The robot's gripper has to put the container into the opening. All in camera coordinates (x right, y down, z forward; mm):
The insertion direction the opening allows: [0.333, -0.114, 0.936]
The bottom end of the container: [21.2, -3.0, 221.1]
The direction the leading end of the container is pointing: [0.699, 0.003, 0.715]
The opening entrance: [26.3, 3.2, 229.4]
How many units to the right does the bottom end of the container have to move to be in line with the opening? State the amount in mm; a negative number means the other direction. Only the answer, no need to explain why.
+2.3

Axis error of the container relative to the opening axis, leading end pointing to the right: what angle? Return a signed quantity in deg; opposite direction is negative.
+25

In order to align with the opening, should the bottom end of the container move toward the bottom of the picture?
yes

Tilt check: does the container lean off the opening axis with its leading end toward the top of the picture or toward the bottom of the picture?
down
